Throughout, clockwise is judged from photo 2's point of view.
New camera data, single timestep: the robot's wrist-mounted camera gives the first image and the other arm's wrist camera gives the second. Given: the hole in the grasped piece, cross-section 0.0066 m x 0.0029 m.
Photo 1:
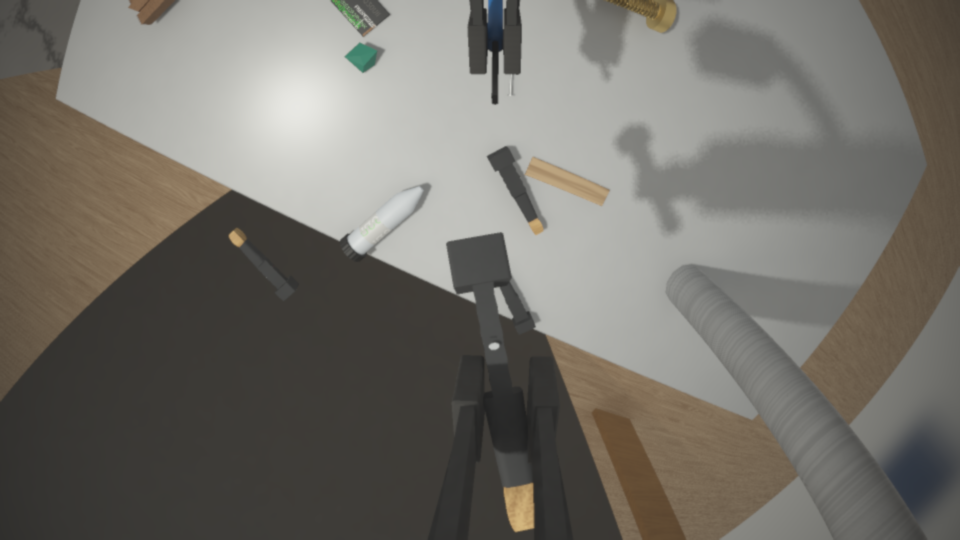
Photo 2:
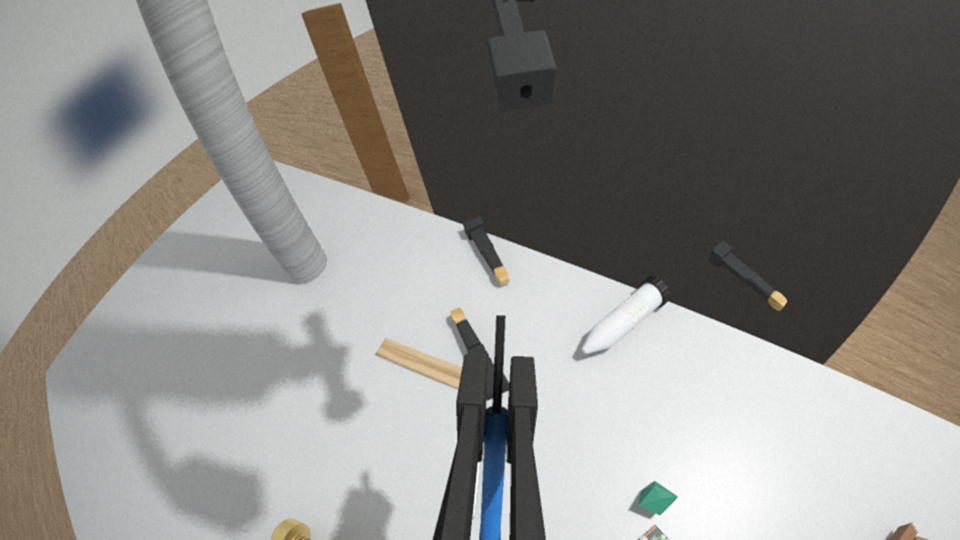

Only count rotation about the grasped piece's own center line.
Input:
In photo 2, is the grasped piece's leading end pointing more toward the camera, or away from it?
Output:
toward
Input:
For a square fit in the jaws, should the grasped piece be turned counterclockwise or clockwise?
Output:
clockwise
